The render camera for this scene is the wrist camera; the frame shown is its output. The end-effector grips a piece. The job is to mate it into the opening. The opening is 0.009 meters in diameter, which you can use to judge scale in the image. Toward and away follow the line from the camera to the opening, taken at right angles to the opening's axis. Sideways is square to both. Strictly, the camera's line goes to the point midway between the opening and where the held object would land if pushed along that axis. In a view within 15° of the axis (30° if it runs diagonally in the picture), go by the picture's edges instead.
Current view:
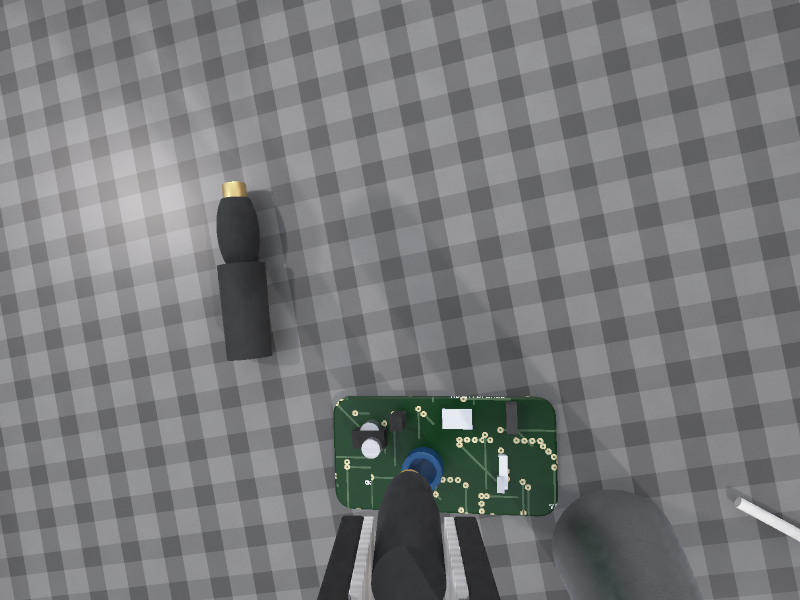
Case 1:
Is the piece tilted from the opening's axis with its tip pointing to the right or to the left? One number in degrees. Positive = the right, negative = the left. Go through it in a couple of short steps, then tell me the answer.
Tip at [409, 481]
50 mm back along its center line: [408, 562]
If it were straight, that would be at [372, 560]
The difference has a component of 33.6 px to the right
At about 4.8 px/mm, that's 33.6 / 4.8 = 7.0 mm
Its tail end leans asin(7.0 / 50) = 8° that way, so its tip points to the left
=> -8
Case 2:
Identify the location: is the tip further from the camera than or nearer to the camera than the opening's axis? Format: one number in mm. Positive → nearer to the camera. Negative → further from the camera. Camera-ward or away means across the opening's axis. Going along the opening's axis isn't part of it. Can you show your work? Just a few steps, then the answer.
Tip at [409, 481], opening at [421, 472]
Gap along the axis ≈ 8.8 mm
Pushed straight in, it lands at [413, 472]
Its miss has a component of 3.4 px further from the camera
Scale that way ≈ 3.07 px/mm
Offset = 3.4 / 3.07 = 1.1 mm
=> -1.1
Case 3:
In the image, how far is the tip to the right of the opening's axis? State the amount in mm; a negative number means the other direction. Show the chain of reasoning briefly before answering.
Tip at [409, 481], opening at [421, 472]
Gap along the axis ≈ 8.8 mm
Pushed straight in, it lands at [413, 472]
Its miss has a component of 7.7 px to the left
Scale that way ≈ 3.19 px/mm
Offset = 7.7 / 3.19 = 2.4 mm
=> -2.4
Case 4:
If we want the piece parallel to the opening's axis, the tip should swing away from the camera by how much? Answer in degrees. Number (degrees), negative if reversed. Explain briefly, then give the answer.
Tip at [409, 481]
50 mm back along its center line: [408, 562]
If it were straight, that would be at [372, 560]
The difference has a component of 13.8 px nearer to the camera
At about 4.55 px/mm, that's 13.8 / 4.55 = 3.0 mm
Its tail end leans asin(3.0 / 50) = 3° that way, so its tip points further from the camera
=> -3
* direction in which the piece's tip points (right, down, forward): [0.02, -0.01, 1.00]
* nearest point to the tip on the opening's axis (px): [417, 482]
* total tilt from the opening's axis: 9 deg
